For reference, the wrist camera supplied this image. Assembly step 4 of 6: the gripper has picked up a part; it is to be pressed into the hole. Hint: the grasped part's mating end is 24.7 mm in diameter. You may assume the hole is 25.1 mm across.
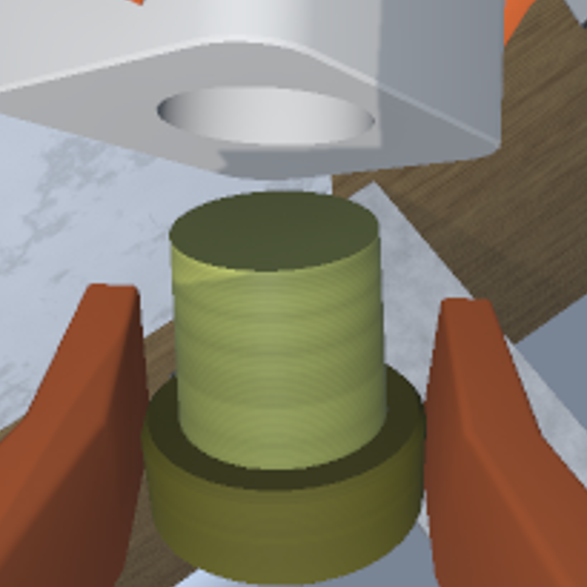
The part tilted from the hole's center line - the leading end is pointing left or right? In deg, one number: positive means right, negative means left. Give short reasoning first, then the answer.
Leading end at [274, 227]
30 mm back along its center line: [285, 451]
If it were straight, that would be at [264, 503]
The difference has a component of 21.7 px right
At about 8.61 px/mm, that's 21.7 / 8.61 = 2.5 mm
Its back end leans asin(2.5 / 30) = 5° that way, so its leading end points left
Final answer: -5

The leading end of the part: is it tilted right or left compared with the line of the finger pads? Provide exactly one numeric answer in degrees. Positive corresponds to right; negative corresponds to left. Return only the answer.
-4

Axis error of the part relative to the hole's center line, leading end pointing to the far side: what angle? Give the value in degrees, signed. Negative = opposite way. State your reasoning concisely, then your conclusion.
If it were straight, the part would be seen about 82° from end-on
It's seen about 112° from end-on
Its back end leans 112 - 82 = 30° to the far side, so its leading end points to the near side
Final answer: -30

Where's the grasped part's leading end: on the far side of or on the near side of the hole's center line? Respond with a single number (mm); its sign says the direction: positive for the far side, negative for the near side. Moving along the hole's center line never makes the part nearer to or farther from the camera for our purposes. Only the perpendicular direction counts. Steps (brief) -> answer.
Leading end at [274, 227], hole at [266, 119]
Gap along the axis ≈ 13.4 mm
Pushed straight in, it lands at [279, 104]
Its miss has a component of 15.2 px to the near side
Scale that way ≈ 2.38 px/mm
Offset = 15.2 / 2.38 = 6.4 mm
Final answer: -6.4
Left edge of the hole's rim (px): [157, 113]
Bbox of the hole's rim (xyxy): [157, 87, 374, 144]
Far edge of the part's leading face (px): [271, 190]
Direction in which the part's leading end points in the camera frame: [-0.02, -0.87, -0.49]
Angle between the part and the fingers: 80°
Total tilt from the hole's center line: 31°
